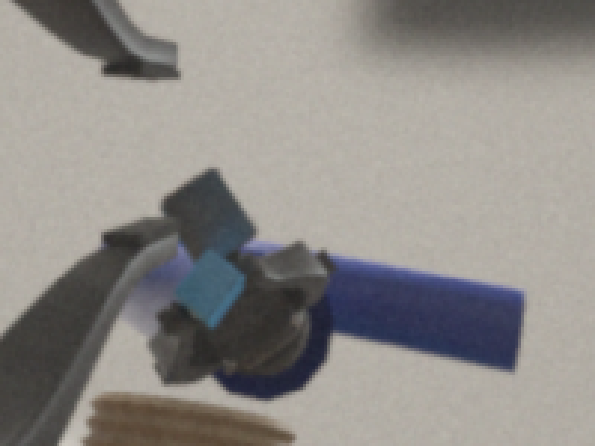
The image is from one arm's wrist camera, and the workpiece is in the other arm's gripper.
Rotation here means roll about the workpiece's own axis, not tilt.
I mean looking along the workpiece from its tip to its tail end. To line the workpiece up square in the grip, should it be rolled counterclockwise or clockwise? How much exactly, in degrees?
19° clockwise
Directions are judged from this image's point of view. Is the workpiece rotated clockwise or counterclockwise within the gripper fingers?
counterclockwise
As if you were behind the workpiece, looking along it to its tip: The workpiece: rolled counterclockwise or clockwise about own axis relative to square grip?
clockwise
